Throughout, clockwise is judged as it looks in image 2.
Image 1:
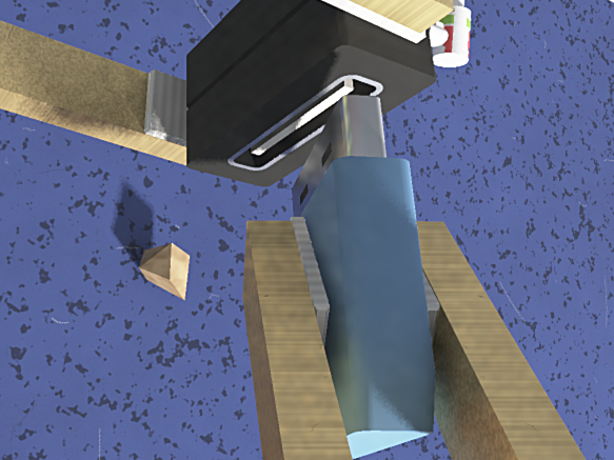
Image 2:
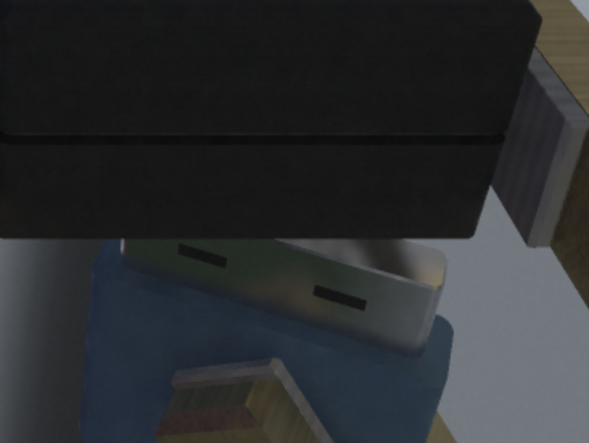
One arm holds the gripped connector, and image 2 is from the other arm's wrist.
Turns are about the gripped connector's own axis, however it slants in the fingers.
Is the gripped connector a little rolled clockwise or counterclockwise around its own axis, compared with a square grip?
Counterclockwise
